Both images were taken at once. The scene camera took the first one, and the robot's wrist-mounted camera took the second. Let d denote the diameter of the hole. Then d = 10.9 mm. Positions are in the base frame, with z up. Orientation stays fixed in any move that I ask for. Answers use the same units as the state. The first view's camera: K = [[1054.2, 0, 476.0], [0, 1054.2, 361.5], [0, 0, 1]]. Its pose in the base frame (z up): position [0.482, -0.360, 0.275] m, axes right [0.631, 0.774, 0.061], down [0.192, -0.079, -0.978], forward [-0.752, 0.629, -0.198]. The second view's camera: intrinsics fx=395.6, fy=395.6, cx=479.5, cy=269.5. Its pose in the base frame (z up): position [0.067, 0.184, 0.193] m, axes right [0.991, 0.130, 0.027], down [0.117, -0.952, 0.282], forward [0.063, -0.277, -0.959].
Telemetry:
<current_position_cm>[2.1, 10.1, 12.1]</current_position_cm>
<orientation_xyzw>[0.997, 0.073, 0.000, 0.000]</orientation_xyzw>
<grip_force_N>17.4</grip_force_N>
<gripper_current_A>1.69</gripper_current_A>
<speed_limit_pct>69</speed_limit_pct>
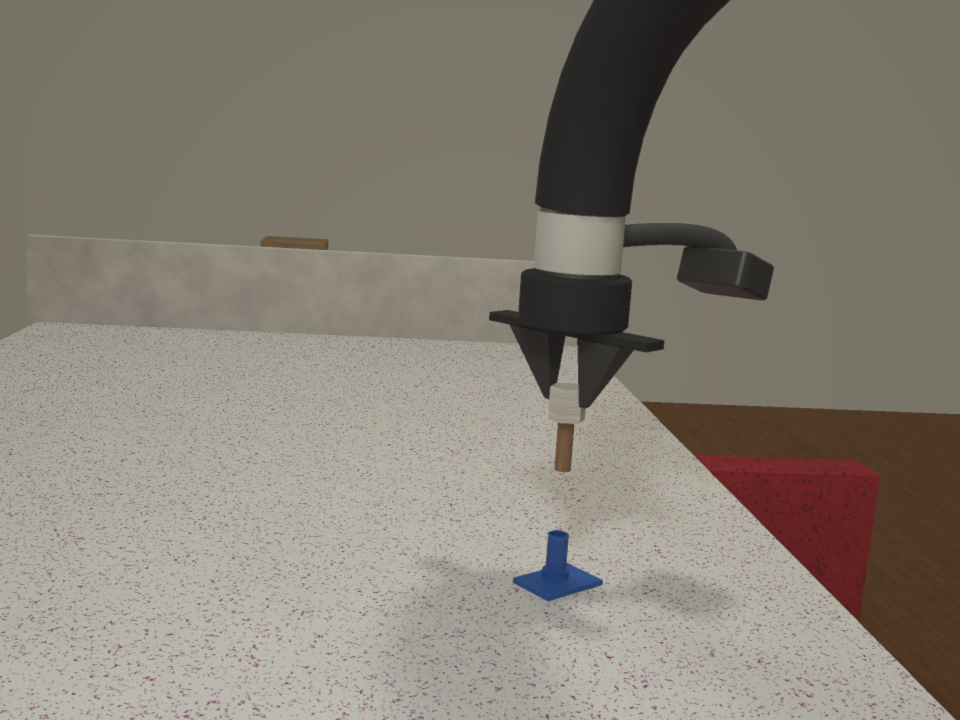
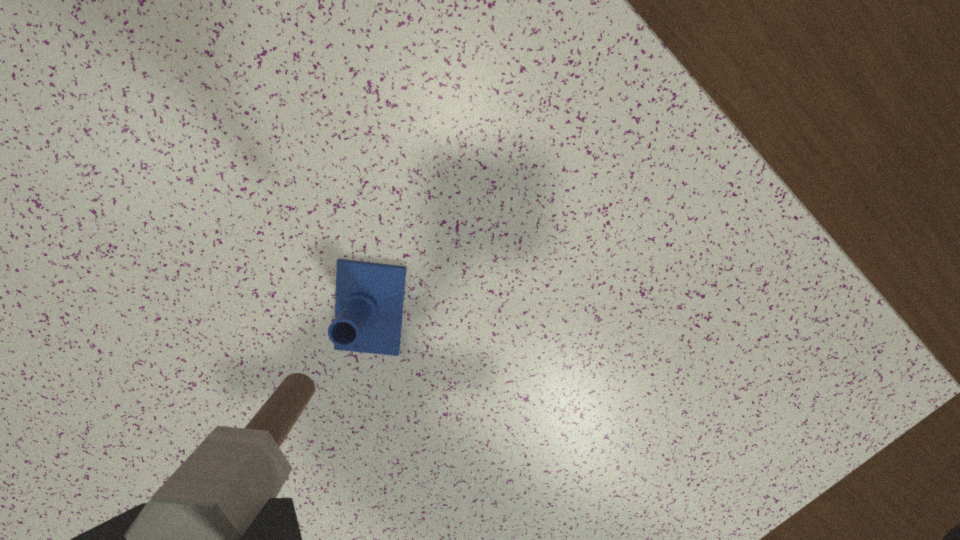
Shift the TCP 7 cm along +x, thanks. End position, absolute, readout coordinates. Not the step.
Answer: [9.1, 10.1, 12.1]
